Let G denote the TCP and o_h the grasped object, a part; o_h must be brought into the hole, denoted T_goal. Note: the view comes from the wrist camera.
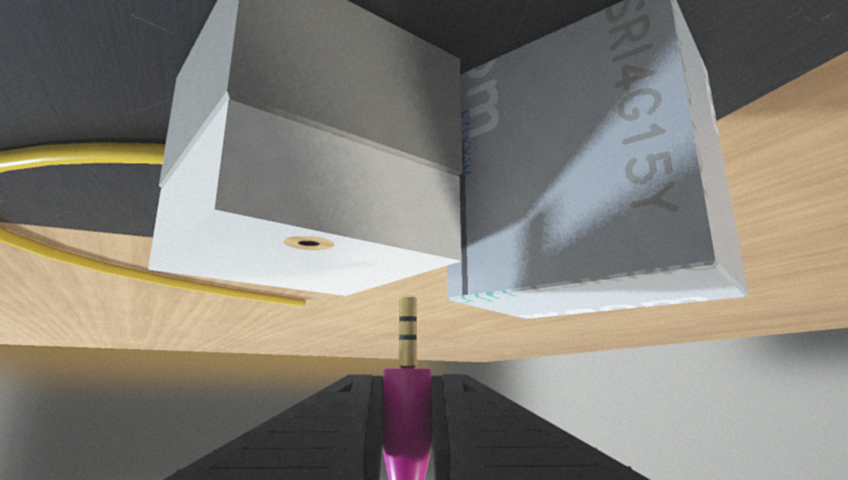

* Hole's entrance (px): (308, 243)
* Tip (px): (408, 295)
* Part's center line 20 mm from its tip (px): (407, 400)
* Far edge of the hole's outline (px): (309, 246)
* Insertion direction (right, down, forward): [0.00, -0.96, 0.29]
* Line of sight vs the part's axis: 83°
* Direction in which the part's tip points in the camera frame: [0.00, -0.97, 0.23]

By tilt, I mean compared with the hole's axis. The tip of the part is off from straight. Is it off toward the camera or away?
toward

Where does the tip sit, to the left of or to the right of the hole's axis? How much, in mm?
19 mm right

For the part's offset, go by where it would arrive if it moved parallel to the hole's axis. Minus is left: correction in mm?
-19 mm

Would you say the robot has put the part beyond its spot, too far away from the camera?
Yes

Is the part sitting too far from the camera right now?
Yes
